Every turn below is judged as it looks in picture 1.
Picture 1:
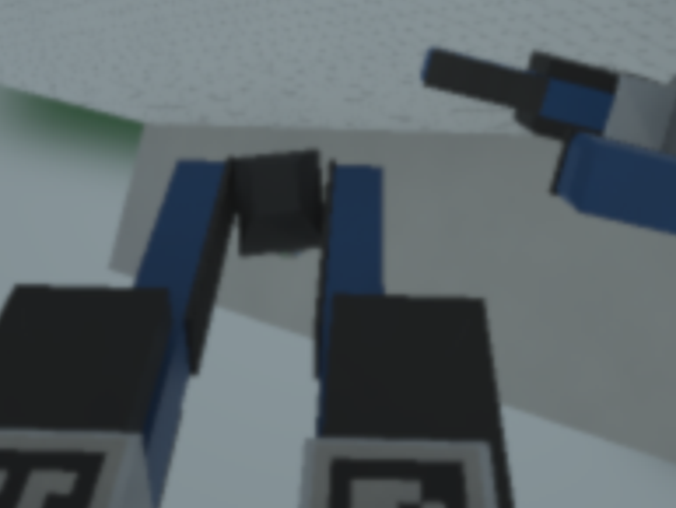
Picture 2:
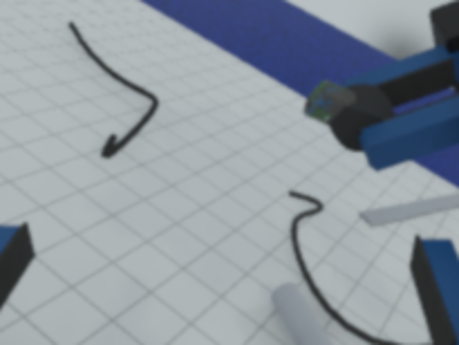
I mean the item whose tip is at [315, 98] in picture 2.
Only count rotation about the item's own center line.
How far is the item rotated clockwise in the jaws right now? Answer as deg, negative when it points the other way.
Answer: -8.3
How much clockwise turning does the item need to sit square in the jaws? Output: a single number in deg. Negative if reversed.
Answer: 8.3
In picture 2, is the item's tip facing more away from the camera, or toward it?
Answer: toward
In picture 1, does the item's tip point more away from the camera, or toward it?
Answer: away
